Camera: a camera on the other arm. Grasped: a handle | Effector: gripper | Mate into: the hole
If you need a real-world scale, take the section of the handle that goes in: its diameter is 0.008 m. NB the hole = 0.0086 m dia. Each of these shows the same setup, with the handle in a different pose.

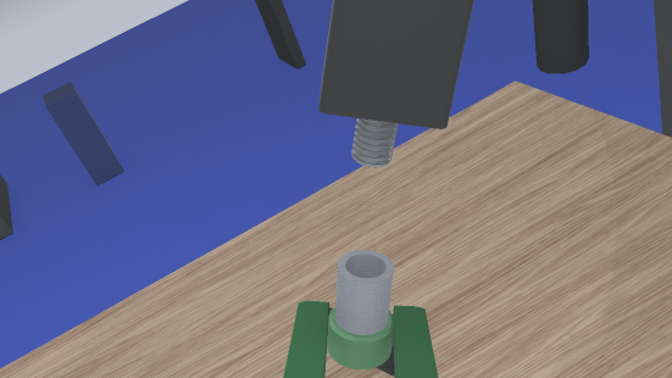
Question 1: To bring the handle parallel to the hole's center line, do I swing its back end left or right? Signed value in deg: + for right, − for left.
-5

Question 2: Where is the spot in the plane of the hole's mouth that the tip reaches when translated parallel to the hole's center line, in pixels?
(363, 259)

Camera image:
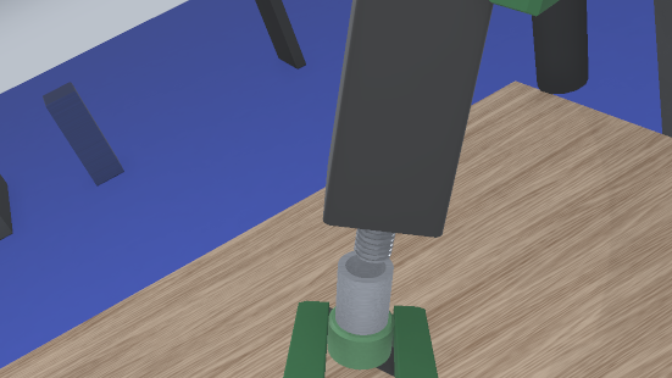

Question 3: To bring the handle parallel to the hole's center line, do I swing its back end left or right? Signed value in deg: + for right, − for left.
-4

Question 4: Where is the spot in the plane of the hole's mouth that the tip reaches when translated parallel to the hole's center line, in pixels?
(370, 270)

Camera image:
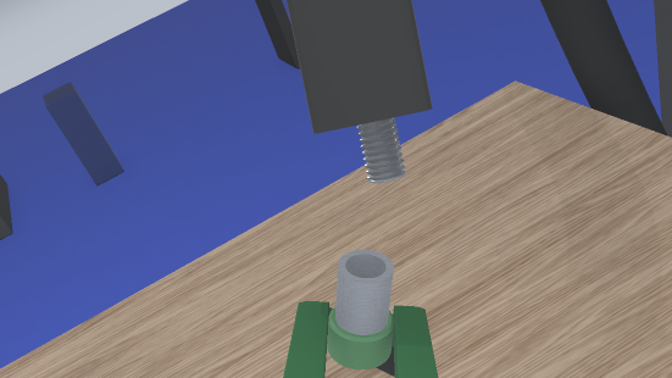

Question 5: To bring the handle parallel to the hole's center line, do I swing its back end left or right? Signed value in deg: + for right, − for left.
+16

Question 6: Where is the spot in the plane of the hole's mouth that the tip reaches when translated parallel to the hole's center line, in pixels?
(380, 250)

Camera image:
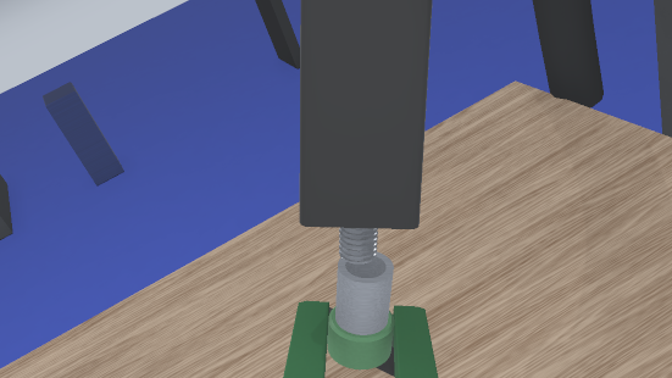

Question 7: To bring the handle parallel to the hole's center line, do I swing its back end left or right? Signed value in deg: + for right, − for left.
+2

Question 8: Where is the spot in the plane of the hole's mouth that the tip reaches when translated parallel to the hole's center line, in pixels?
(357, 267)

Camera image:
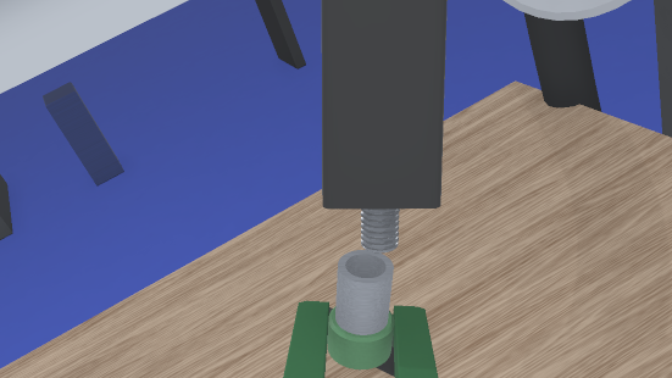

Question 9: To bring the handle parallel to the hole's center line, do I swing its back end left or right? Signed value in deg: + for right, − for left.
+4

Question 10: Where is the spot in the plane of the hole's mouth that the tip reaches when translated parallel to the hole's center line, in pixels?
(378, 262)

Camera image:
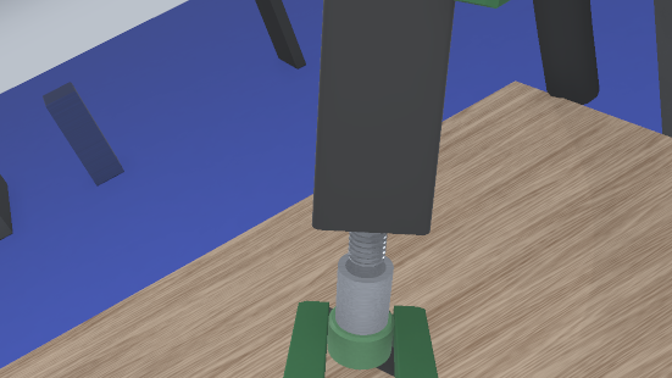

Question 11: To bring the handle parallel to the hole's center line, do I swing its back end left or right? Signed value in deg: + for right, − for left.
0

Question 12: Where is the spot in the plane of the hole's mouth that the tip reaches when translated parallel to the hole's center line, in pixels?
(365, 265)

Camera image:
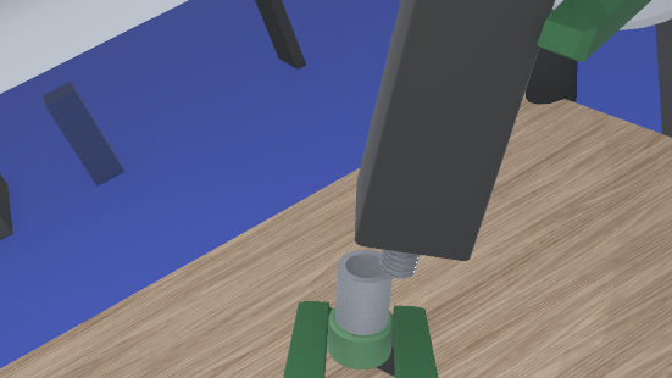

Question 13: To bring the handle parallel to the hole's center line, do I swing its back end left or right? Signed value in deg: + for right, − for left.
-7

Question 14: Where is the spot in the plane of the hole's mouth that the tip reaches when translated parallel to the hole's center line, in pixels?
(396, 269)

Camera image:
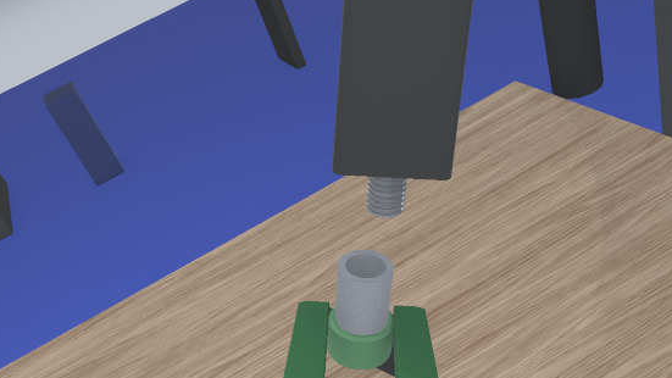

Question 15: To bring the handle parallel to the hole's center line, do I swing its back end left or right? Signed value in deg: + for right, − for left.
0

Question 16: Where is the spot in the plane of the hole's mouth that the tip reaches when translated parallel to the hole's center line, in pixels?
(380, 251)
